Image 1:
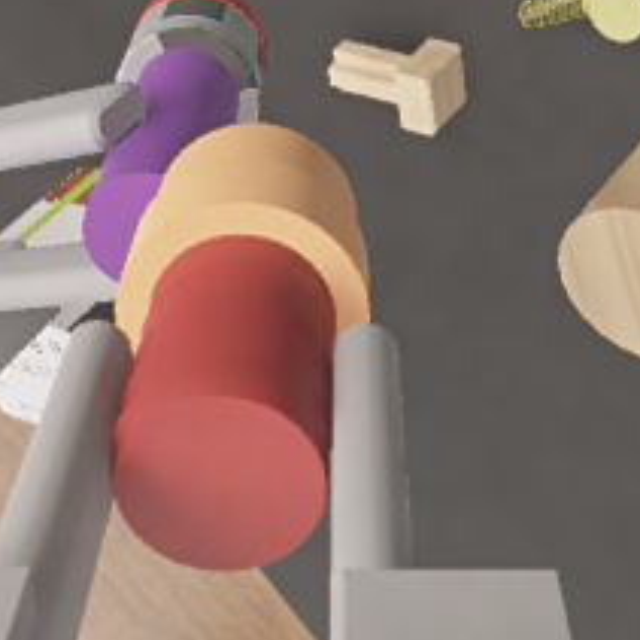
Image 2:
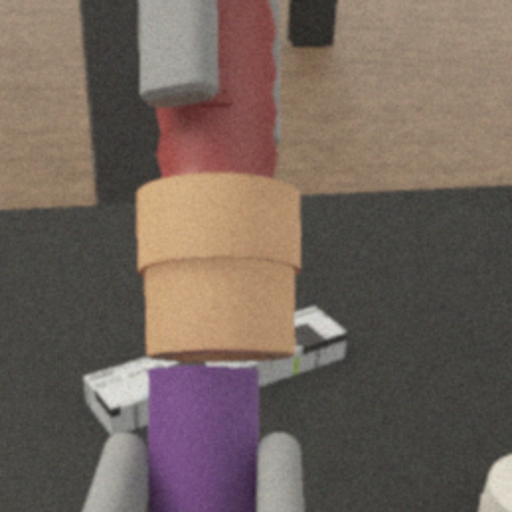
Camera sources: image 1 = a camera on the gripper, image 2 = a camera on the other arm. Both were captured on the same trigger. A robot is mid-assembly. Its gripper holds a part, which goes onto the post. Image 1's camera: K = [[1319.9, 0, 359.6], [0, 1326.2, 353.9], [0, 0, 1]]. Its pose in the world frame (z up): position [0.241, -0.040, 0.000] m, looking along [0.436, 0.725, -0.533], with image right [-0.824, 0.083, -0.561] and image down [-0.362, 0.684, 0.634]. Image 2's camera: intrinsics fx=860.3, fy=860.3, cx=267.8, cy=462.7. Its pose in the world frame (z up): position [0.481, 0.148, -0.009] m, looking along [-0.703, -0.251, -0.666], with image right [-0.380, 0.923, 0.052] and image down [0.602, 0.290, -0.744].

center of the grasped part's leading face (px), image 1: [257, 218]
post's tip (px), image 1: [148, 234]
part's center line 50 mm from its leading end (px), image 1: [233, 390]
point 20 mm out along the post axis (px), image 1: [130, 294]
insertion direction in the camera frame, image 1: [-0.01, -0.51, 0.86]
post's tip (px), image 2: [203, 369]
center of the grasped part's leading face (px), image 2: [221, 357]
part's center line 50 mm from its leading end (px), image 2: [217, 108]
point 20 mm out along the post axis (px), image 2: [203, 259]
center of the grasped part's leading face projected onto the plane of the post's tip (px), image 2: [221, 375]
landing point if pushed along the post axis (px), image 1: [258, 208]
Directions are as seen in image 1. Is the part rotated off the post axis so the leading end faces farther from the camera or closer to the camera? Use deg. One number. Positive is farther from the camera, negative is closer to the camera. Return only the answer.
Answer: 0.8
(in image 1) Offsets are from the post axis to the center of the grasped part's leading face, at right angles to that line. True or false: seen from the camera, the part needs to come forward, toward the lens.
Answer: False
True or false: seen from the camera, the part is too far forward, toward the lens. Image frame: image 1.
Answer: True
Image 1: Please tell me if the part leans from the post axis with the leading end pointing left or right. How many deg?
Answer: right, 0.4 deg
